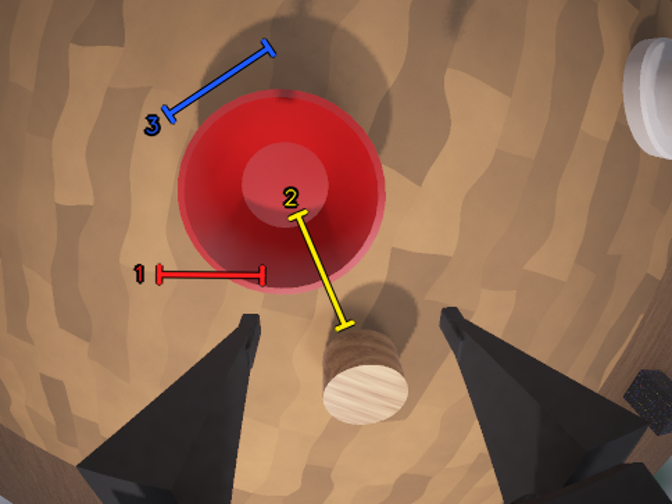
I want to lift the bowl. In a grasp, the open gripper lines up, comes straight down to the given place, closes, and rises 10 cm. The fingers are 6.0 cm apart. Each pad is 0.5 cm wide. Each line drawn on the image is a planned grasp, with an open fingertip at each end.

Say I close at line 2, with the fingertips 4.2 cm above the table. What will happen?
The fingers miss it, and close on air.
